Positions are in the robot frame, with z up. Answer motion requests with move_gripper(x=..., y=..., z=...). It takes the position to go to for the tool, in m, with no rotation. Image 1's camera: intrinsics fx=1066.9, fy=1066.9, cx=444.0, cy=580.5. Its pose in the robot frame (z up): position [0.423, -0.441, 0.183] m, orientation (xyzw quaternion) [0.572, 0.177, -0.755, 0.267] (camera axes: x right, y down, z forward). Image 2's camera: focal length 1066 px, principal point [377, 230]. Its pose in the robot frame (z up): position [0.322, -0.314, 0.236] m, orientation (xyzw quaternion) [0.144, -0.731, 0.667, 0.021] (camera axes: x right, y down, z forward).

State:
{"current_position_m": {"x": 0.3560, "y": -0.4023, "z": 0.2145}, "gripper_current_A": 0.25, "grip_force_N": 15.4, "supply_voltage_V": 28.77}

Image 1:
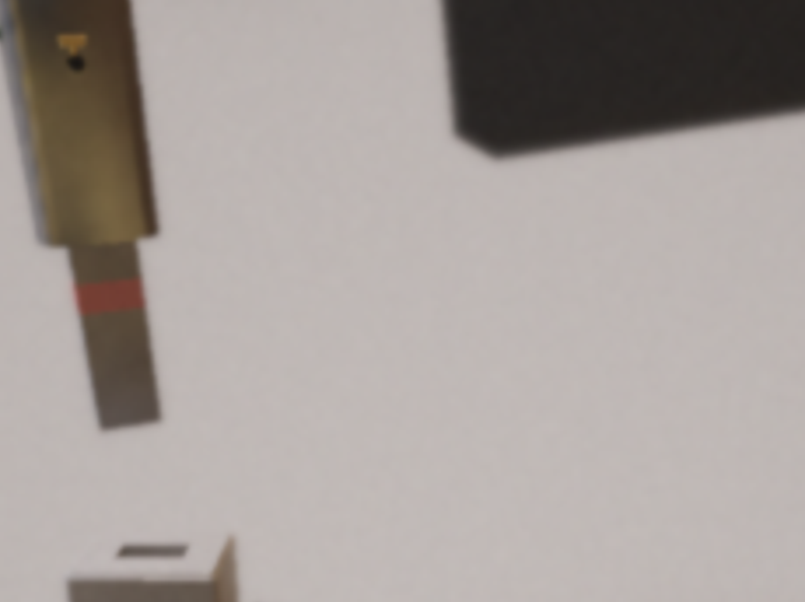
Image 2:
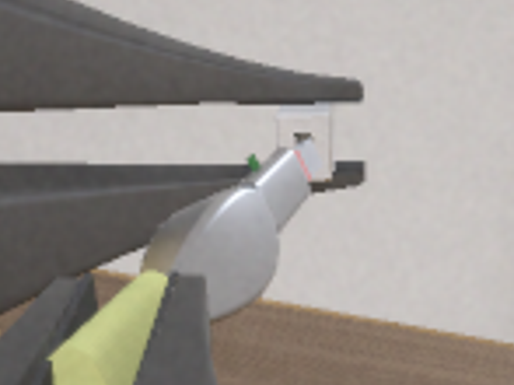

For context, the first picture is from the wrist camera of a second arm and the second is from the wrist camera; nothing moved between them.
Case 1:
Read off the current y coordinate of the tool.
-0.4023
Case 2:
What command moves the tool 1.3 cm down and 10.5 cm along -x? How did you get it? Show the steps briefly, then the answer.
Now at {"x": 0.3560, "y": -0.4023, "z": 0.2145}
Move by {"x": -0.1050, "y": 0.0000, "z": -0.0130}
x: 0.3560 - 0.1050 = 0.2510
y: -0.4023 + 0.0000 = -0.4023
z: 0.2145 - 0.0130 = 0.2015
Final answer: move_gripper(x=0.2510, y=-0.4023, z=0.2015)
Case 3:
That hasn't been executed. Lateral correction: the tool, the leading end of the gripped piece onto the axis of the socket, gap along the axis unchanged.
move_gripper(x=0.3573, y=-0.4022, z=0.2130)
